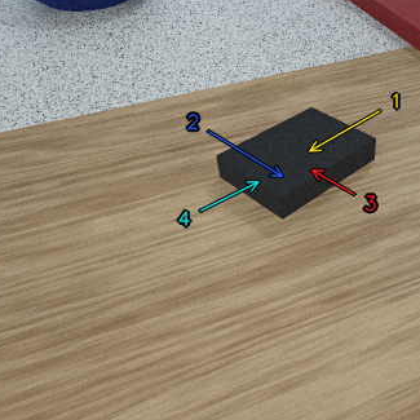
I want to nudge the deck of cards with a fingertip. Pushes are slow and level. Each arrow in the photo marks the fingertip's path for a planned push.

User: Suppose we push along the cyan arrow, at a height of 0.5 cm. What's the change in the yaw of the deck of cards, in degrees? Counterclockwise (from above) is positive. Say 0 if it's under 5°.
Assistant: 0
